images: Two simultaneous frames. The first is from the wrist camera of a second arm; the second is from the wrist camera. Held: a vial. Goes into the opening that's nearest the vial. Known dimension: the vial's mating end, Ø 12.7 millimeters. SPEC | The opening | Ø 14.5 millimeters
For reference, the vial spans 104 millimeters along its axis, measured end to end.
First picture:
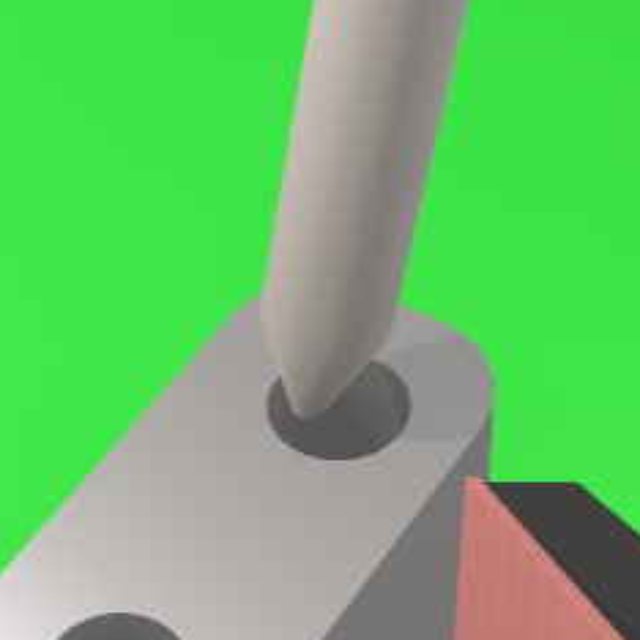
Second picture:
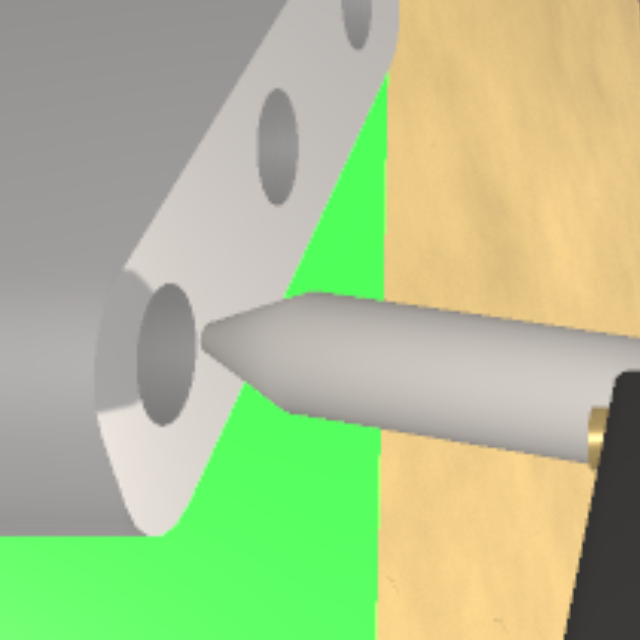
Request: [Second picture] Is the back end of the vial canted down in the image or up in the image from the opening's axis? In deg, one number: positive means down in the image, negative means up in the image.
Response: 7.8
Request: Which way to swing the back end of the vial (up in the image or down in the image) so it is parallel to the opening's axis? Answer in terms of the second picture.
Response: up
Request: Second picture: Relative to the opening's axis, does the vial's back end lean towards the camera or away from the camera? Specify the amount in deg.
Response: 14.4° towards
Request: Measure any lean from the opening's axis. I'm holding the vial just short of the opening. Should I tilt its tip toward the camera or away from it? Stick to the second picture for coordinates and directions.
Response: Toward the camera.
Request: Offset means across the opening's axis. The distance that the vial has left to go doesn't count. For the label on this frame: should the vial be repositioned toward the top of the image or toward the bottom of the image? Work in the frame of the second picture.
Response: Bottom
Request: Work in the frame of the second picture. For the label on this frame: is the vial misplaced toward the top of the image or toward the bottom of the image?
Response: Top
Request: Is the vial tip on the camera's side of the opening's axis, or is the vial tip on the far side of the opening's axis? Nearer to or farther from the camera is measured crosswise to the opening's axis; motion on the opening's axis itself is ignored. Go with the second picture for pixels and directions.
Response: far side
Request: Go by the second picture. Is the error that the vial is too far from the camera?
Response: Yes
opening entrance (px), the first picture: [338, 405]
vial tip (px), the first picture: [307, 408]
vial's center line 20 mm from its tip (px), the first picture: [340, 244]
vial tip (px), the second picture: [210, 337]
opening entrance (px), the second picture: [167, 354]
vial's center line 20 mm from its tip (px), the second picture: [379, 363]
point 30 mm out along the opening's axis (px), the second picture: [462, 354]
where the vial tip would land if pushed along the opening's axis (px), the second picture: [183, 337]
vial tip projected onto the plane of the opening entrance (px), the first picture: [308, 426]
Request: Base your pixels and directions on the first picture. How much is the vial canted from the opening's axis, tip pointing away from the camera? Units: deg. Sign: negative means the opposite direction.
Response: -11.5
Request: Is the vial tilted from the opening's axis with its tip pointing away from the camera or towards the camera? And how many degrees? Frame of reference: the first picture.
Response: 11.5° towards
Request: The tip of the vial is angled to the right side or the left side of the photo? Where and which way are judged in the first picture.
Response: It is angled to the left side.
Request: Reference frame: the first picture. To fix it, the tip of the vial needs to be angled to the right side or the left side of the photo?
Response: It needs to be angled to the right side.
